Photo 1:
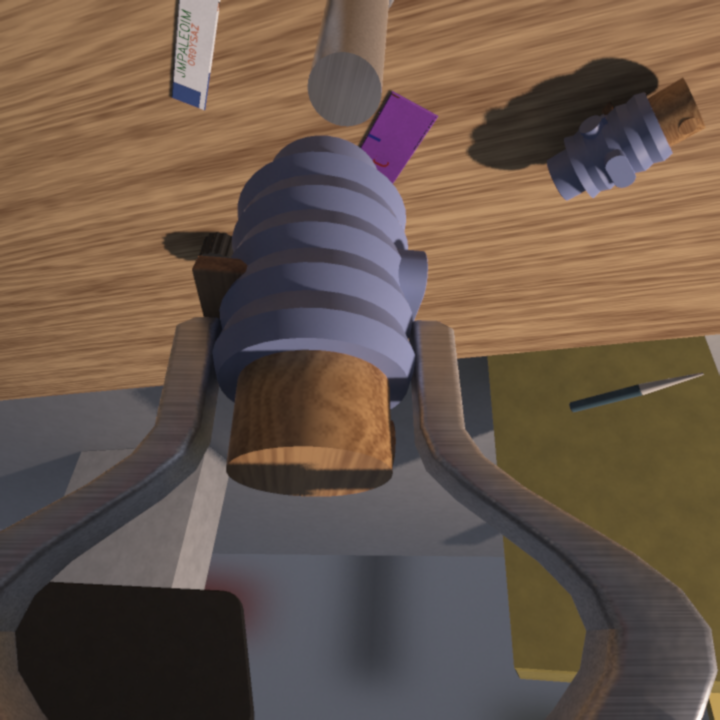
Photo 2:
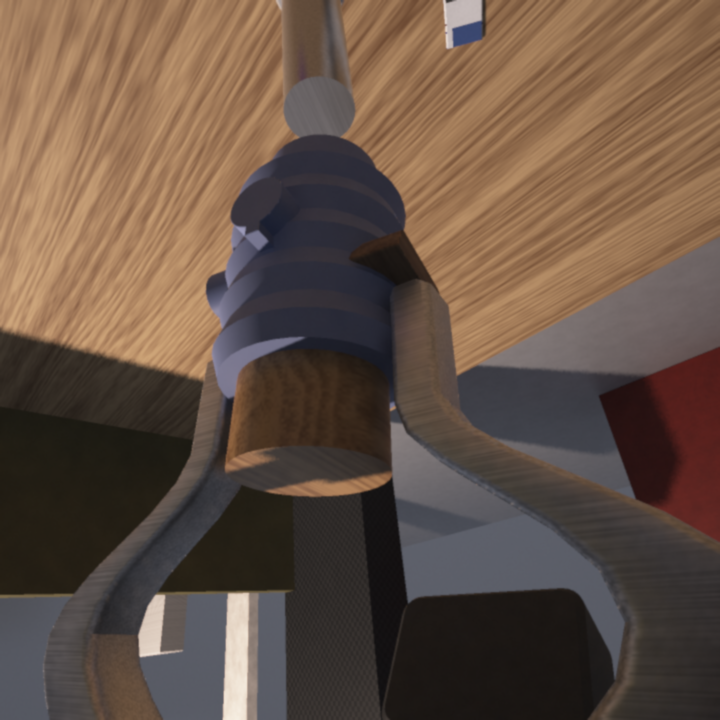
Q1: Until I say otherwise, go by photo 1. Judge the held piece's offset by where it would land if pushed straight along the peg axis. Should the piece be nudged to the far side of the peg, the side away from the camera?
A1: No
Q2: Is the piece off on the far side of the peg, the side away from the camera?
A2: Yes
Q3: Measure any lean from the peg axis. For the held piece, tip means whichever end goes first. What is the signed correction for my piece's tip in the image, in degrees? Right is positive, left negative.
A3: 4°
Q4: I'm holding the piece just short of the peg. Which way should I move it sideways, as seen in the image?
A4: Right.
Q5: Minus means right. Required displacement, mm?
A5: -1.1 mm
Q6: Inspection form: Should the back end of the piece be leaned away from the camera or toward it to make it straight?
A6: The back end should be leaned 2° toward the camera.
